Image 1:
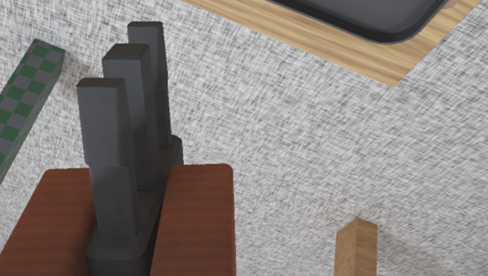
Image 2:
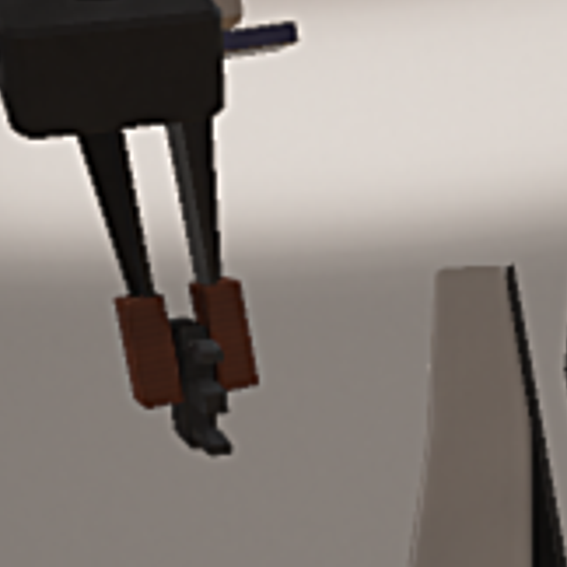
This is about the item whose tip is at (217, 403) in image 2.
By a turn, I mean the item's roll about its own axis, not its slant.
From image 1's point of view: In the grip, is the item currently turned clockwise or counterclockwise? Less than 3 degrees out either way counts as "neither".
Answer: clockwise

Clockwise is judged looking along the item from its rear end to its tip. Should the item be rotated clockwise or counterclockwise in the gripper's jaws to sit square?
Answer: clockwise

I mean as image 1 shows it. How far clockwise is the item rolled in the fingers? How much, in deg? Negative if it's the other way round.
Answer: 5.1

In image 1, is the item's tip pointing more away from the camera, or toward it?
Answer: toward
